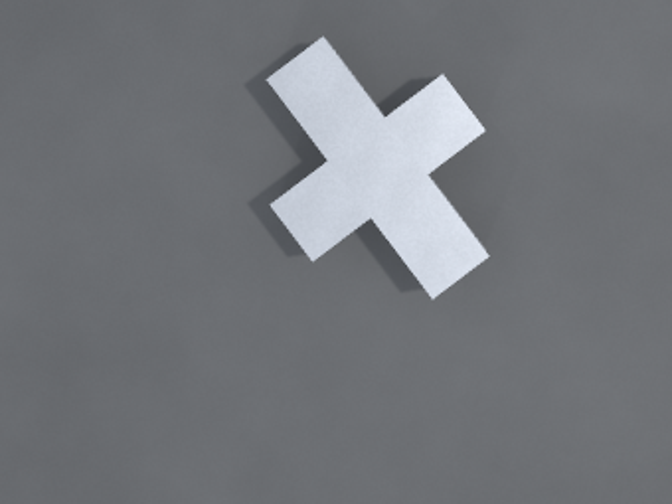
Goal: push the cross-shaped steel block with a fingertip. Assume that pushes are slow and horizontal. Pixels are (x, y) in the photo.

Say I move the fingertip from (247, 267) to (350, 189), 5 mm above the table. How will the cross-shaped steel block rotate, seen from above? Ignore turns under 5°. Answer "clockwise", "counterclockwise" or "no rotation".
no rotation
